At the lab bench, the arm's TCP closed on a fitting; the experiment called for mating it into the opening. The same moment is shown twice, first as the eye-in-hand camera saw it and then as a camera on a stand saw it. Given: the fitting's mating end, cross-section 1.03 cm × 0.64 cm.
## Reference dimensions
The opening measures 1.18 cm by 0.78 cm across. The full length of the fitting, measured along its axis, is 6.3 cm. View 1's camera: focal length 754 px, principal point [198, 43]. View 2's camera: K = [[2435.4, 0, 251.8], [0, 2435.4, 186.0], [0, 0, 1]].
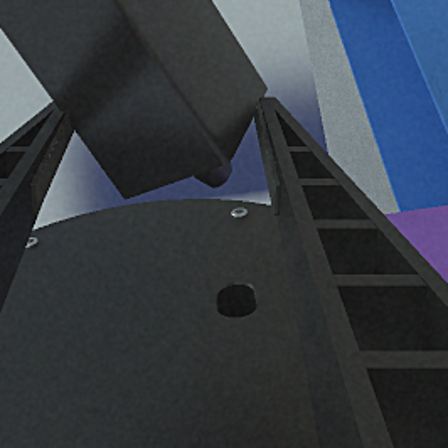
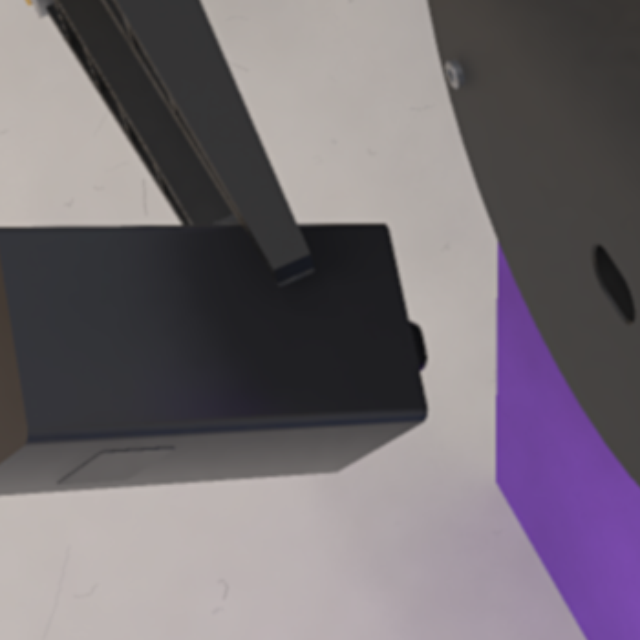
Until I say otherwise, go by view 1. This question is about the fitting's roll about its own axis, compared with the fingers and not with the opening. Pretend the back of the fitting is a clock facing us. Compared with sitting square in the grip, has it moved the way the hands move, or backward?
It has moved the way the hands move, 23°.

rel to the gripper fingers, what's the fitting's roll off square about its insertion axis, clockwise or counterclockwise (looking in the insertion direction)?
clockwise

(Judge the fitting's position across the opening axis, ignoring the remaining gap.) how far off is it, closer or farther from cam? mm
closer, 1.2 mm

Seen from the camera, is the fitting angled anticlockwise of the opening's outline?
No

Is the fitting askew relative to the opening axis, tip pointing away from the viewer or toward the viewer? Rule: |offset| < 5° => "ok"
ok
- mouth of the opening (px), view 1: [236, 299]
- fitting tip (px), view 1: [222, 177]
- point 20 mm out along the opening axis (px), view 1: [224, 211]
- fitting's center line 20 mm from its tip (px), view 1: [166, 95]
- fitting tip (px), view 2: [417, 347]
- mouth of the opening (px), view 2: [613, 283]
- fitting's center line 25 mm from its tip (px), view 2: [249, 354]
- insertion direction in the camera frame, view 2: [0.93, -0.31, 0.20]
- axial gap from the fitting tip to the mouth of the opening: 27.7 mm
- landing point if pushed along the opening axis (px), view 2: [608, 279]
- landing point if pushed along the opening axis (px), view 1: [238, 302]

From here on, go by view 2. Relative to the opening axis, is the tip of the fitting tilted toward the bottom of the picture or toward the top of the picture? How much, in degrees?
14° down

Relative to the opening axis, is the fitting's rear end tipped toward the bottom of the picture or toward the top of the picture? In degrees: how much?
14° up
